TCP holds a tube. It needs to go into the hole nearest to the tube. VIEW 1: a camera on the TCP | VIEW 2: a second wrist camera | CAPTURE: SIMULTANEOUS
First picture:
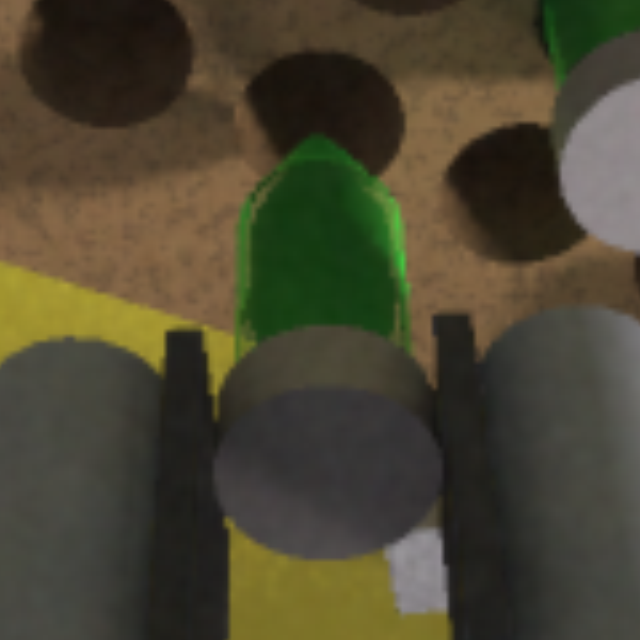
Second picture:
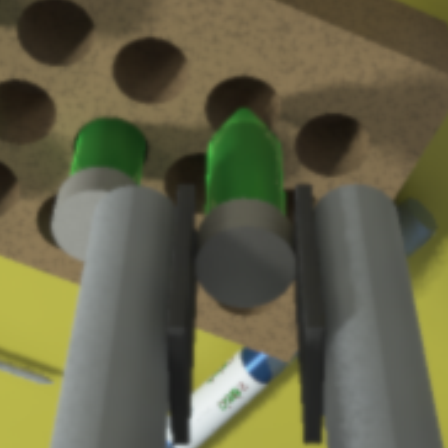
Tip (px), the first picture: (317, 152)
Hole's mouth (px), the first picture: (319, 125)
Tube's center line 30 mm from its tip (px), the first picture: (325, 393)
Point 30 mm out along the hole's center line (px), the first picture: (327, 359)
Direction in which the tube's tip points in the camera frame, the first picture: [-0.01, -0.59, 0.80]
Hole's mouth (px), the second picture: (243, 108)
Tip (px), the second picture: (244, 115)
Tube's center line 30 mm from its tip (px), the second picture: (245, 229)
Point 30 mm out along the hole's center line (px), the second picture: (243, 218)
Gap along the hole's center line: 3.0 mm
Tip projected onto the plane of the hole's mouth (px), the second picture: (244, 106)
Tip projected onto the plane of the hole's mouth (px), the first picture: (316, 131)
